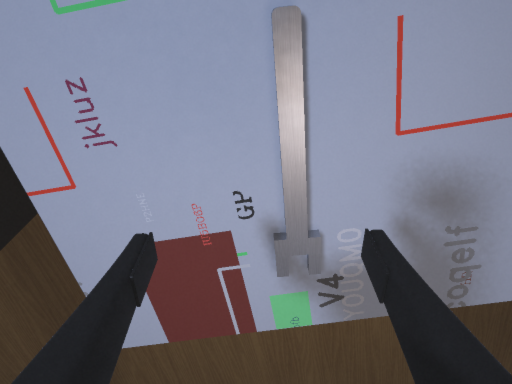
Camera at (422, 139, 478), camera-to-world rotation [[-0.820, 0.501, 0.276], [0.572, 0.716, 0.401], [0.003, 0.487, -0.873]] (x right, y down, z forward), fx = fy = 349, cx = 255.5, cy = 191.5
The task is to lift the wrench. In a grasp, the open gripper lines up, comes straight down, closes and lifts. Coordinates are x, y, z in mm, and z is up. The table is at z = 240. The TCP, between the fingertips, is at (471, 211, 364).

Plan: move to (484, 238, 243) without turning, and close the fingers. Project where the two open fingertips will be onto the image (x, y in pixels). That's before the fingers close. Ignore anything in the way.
(206, 176) and (318, 174)

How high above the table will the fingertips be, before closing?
3 mm

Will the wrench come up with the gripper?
Yes

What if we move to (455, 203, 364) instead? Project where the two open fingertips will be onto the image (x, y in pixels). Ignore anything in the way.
(169, 213) and (388, 209)

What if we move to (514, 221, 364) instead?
(99, 303) and (285, 300)

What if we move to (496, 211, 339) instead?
(129, 237) and (301, 234)

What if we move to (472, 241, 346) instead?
(204, 264) and (377, 261)
